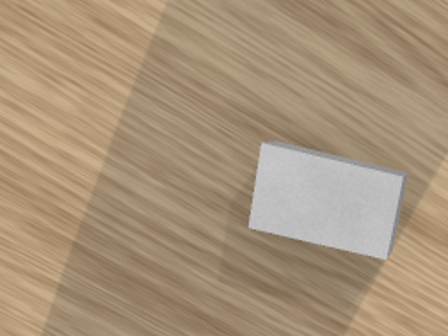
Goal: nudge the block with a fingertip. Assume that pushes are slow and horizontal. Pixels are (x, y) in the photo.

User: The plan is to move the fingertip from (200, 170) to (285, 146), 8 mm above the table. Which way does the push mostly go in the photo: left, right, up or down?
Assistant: right

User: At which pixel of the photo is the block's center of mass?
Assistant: (330, 199)

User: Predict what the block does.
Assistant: It slides, and turns clockwise by about 25° (seen from above).
